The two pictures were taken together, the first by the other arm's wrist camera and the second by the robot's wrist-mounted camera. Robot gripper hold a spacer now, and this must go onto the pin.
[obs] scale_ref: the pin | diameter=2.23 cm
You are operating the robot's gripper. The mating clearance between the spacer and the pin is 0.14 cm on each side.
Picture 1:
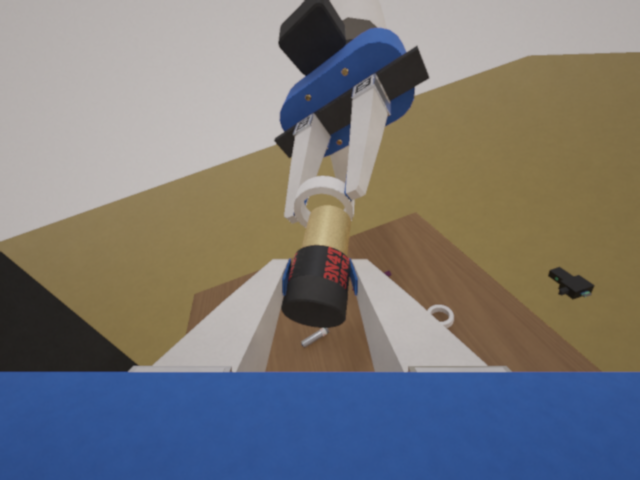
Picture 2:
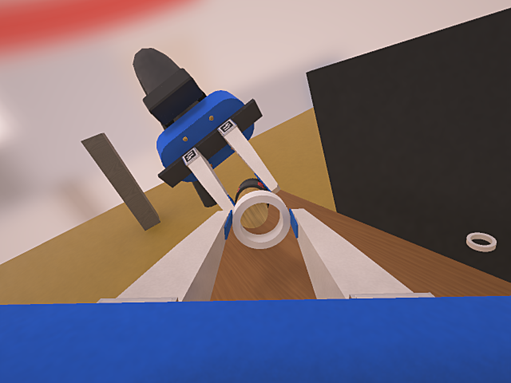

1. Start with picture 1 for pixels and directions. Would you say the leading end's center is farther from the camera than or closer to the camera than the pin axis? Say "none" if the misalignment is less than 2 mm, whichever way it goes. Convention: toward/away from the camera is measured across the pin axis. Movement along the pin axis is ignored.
farther

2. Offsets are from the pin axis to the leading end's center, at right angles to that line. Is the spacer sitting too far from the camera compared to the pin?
Yes

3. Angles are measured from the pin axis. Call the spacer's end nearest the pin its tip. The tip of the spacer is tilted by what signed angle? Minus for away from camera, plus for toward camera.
+7°

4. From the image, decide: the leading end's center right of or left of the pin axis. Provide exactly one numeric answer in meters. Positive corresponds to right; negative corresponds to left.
-0.0044
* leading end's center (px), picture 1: (323,212)
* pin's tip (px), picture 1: (329,220)
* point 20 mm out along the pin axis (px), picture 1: (334,194)
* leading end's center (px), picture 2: (259,216)
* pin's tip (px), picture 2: (251,212)
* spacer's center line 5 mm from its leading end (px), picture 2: (260,219)
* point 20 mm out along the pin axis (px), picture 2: (249,223)
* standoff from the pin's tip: 0.0086 m
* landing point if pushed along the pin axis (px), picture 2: (259,211)
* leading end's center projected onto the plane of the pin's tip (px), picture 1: (320,223)
